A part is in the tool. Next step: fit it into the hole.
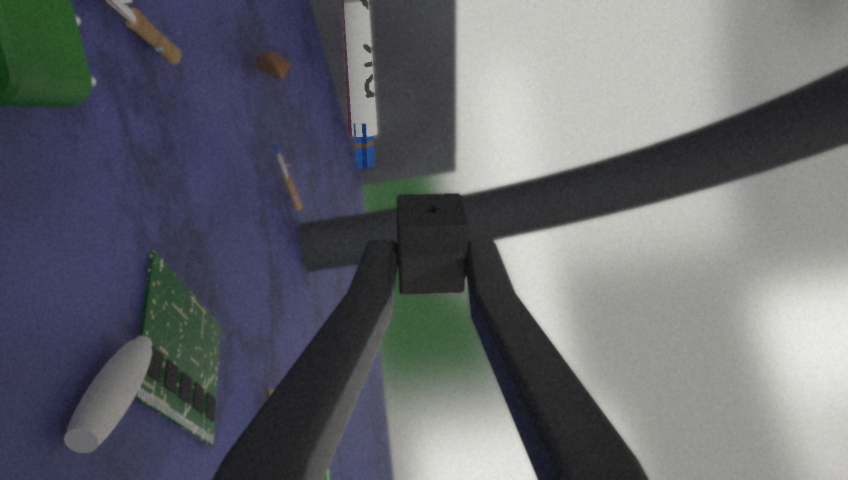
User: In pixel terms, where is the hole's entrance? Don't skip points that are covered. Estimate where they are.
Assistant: (431, 209)

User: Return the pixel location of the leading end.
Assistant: (364, 165)

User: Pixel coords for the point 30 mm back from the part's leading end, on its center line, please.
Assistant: (356, 26)

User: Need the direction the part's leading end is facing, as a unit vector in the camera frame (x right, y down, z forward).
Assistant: [0.00, 0.85, 0.53]

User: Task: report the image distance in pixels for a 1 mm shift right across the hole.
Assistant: 3.6

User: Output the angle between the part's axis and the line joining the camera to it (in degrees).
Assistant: 66°

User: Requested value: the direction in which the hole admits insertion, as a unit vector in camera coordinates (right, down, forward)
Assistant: [-0.01, 0.84, 0.54]

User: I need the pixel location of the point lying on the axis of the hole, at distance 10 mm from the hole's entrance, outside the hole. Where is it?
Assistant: (431, 176)

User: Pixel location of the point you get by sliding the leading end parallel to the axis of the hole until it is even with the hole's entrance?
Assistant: (368, 249)

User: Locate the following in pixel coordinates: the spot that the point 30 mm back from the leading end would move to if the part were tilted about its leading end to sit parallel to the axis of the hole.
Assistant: (356, 27)

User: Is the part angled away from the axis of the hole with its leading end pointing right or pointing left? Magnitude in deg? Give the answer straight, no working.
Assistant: 0°

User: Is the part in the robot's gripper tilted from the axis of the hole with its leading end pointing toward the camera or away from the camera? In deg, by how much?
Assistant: toward, 1°

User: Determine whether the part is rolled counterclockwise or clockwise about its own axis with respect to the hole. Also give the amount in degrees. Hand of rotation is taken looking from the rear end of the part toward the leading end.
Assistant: counterclockwise, 4°

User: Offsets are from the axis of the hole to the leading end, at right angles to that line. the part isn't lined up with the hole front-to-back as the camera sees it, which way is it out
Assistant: forward, toward the camera

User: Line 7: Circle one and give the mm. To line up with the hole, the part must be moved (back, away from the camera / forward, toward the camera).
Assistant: Back, away from the camera, 19 mm
